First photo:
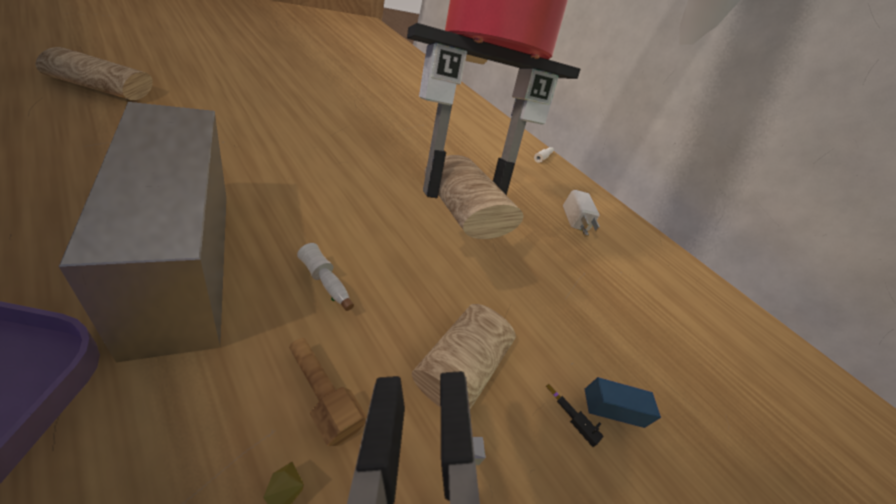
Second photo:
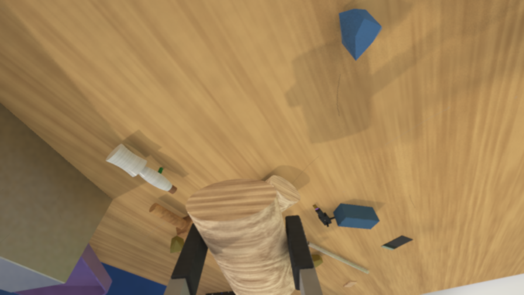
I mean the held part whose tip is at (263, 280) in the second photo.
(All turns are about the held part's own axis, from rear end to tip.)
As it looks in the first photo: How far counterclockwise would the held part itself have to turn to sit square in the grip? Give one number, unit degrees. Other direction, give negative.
-8
